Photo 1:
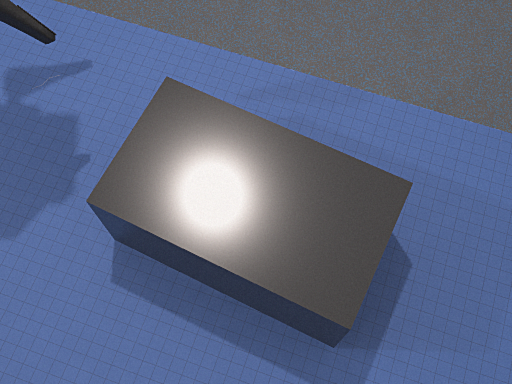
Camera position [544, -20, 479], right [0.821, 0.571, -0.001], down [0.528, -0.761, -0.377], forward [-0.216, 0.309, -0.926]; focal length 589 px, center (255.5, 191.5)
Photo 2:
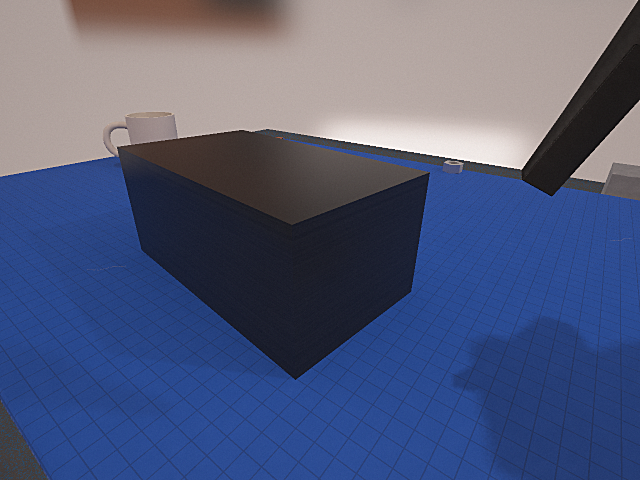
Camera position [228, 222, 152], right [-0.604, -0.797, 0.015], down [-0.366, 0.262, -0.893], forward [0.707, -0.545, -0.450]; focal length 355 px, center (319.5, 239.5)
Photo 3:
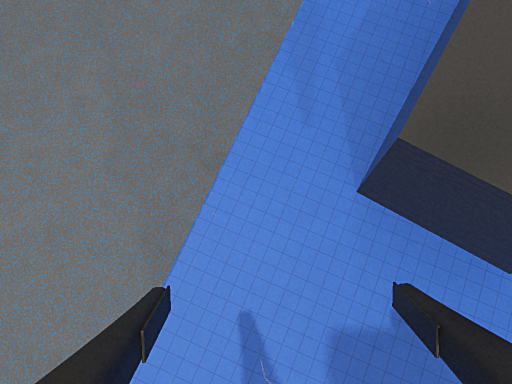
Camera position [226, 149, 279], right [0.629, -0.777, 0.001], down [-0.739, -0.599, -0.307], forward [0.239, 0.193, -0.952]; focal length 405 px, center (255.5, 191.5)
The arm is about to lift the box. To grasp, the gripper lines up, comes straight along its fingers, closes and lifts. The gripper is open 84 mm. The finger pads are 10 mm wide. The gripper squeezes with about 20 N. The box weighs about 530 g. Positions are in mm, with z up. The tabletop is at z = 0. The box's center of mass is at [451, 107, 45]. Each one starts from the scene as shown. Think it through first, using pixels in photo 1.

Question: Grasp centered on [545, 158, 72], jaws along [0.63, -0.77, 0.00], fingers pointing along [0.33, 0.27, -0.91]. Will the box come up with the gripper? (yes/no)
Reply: Open fingertips: [387, 164] and [406, 272]
Their height above the table: 72 mm
Way in: clear.
The fingers overlap it by 22 mm from their tips.
They meet a corner or a slope.
That's too steep for friction to hold.
Answer: no

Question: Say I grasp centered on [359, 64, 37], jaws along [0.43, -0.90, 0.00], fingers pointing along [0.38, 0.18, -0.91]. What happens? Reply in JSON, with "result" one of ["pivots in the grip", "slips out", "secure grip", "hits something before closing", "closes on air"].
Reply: Open fingertips: [113, 246] and [139, 150]
Their height above the table: 37 mm
Way in: clear.
The fingers overlap it by 37 mm from their tips.
They meet a corner or a slope.
That's too steep for friction to hold.
Answer: {"result": "slips out"}
